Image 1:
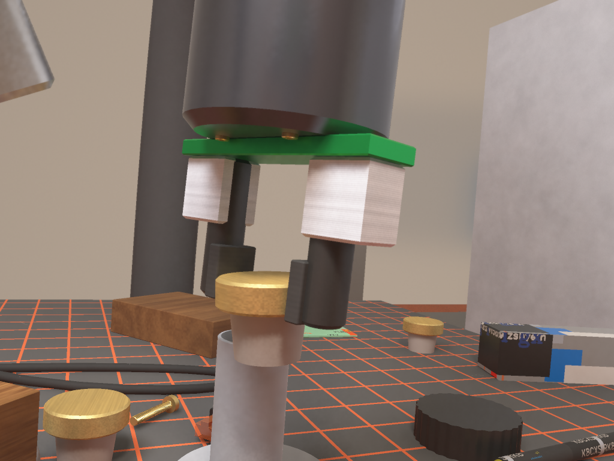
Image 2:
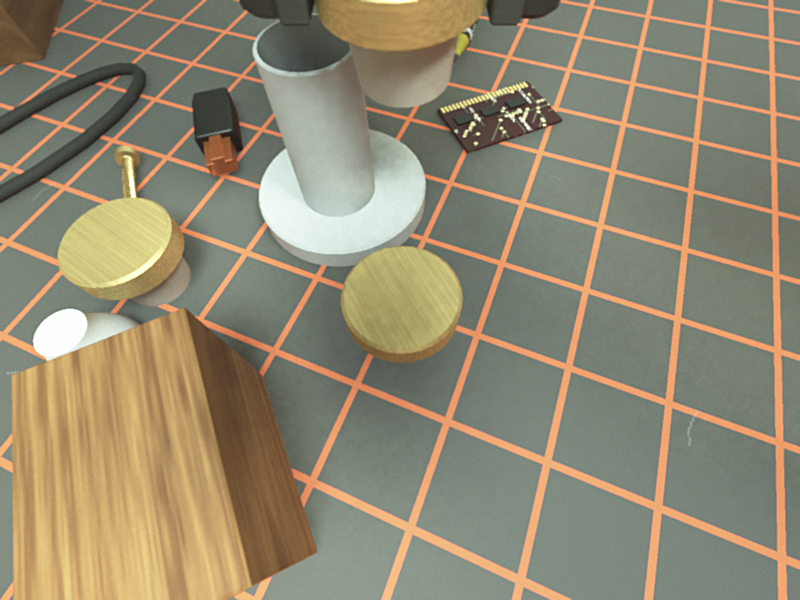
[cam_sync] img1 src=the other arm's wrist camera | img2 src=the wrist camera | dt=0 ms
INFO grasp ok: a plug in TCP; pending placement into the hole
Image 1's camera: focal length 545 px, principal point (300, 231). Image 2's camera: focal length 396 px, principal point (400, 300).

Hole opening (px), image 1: (254, 336)
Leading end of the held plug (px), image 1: (267, 356)
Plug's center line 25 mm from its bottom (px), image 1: (268, 285)
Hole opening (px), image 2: (305, 41)
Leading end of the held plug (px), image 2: (404, 75)
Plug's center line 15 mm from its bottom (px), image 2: (401, 12)
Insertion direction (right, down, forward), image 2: [0.03, 0.46, 0.89]
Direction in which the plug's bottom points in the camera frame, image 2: [0.05, 0.42, 0.91]
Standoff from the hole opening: 1 mm
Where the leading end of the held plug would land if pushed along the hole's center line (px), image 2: (404, 78)
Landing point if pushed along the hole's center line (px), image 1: (267, 359)
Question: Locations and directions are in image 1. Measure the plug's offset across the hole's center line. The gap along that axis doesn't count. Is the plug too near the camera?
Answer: Yes
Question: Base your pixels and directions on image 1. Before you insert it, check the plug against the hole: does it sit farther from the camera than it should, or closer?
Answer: Closer
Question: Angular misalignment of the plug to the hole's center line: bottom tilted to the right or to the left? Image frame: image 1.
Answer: Right
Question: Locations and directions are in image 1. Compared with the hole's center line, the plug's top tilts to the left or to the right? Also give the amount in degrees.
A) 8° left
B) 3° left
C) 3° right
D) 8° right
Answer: B
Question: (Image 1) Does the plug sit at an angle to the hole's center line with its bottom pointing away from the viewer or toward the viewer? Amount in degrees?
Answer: Away, 1°
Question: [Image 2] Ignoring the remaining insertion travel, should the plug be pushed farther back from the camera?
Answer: Yes.
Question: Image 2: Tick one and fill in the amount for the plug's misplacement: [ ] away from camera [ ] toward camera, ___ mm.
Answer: Toward camera, 21 mm
